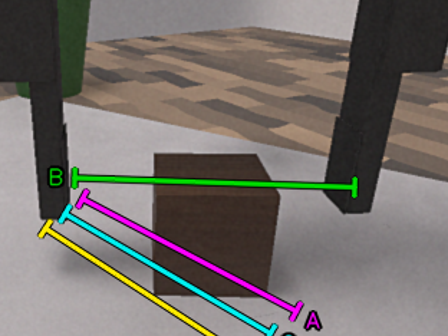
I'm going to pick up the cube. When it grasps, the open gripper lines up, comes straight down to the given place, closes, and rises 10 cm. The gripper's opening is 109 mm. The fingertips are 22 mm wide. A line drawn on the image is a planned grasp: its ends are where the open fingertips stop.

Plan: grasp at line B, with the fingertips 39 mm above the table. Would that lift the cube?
Yes.
